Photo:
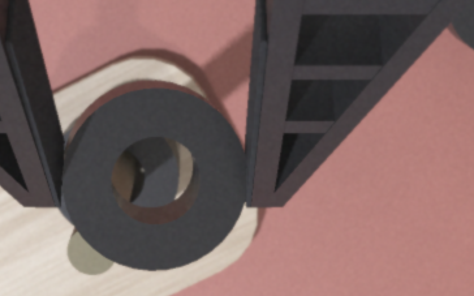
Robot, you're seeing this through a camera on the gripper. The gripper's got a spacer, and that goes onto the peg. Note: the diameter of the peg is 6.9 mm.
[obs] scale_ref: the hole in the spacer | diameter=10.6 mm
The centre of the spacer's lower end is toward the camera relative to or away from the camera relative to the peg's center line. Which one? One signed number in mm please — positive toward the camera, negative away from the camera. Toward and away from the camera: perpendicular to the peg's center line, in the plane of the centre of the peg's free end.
15.6

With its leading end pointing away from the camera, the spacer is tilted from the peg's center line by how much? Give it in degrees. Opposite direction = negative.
6

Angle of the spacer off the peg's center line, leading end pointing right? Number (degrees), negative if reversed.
-5

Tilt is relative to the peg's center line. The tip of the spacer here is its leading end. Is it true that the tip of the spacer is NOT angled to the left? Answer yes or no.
no

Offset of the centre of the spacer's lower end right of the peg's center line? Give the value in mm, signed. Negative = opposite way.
4.9

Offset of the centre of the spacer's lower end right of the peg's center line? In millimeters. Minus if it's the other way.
4.9

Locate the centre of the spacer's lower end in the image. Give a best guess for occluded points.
[151, 166]

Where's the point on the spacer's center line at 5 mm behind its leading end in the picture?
[153, 174]

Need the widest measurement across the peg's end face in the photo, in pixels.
50 px

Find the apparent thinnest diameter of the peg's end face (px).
47 px

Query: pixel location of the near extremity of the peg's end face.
[97, 228]

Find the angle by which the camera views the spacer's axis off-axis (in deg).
12°

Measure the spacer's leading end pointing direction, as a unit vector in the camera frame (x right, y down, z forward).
[-0.11, -0.19, 0.98]

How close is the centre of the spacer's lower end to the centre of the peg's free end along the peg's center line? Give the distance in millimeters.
7.1 mm

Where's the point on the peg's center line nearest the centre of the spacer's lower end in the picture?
[86, 269]

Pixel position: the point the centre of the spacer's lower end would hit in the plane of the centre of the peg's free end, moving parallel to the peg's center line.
[153, 152]

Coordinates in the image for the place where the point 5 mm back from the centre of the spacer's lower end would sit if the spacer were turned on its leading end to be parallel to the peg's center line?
[149, 177]
